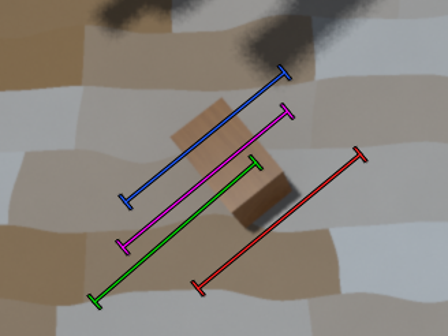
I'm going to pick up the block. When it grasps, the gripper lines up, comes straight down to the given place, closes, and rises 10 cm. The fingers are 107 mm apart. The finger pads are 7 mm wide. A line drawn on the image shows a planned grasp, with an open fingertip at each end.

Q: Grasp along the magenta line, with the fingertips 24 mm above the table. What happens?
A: It's held firmly, and lifts cleanly.
